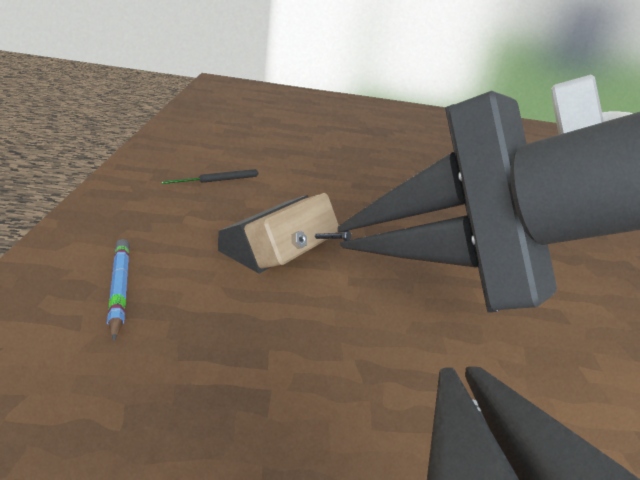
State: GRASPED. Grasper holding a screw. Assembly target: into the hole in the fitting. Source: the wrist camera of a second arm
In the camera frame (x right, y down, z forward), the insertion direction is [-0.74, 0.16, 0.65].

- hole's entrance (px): (301, 239)
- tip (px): (316, 236)
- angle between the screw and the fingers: 10°
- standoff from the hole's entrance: 10.5 mm
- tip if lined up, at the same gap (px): (312, 236)
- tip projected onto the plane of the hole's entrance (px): (305, 238)

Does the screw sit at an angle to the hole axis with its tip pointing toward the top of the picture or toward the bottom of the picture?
up

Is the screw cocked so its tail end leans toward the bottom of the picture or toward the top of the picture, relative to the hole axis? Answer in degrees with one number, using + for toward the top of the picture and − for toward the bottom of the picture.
-9

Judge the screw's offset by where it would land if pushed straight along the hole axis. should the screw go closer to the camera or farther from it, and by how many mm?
closer to the camera, 4.0 mm

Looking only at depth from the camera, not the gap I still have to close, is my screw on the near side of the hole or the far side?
It's on the far side.
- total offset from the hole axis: 4.0 mm
